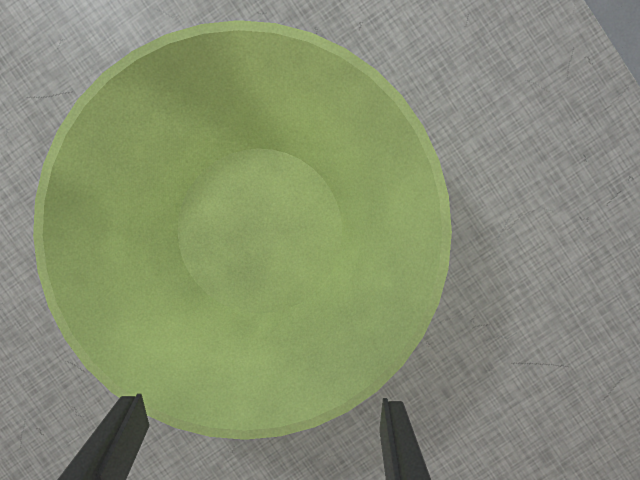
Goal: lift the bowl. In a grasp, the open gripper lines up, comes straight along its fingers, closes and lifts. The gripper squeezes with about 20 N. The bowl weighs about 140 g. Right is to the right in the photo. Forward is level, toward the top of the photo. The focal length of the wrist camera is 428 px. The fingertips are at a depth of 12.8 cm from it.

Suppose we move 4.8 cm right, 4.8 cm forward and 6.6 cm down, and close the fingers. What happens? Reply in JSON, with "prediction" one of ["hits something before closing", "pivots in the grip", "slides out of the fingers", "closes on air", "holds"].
{"prediction": "pivots in the grip"}

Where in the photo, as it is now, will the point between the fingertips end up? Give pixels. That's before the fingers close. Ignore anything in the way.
[390, 241]

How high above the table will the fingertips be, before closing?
1.3 cm
